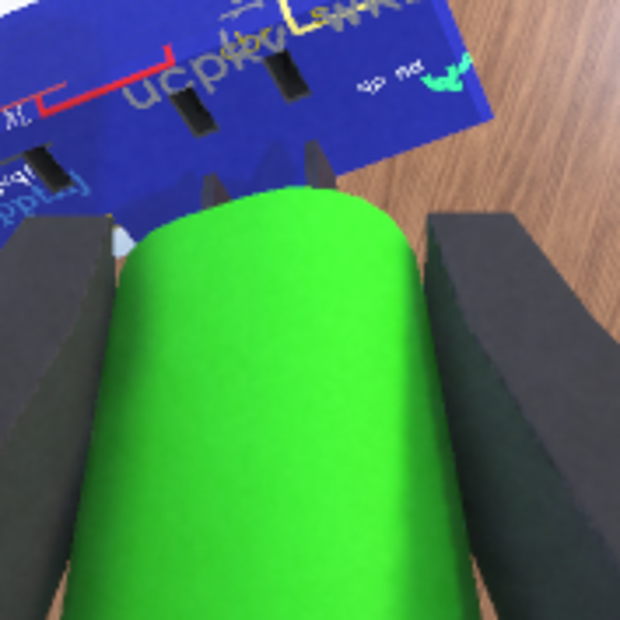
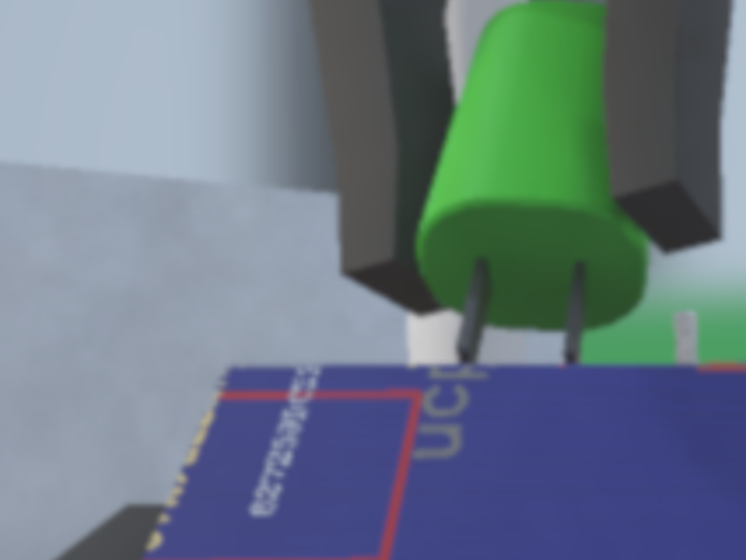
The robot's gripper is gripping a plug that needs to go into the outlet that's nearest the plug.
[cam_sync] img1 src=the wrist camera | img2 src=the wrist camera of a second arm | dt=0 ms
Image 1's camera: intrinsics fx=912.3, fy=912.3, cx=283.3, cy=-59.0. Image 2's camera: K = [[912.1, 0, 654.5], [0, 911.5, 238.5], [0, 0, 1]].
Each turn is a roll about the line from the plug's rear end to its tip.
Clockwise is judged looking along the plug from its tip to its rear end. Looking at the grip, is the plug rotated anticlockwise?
No
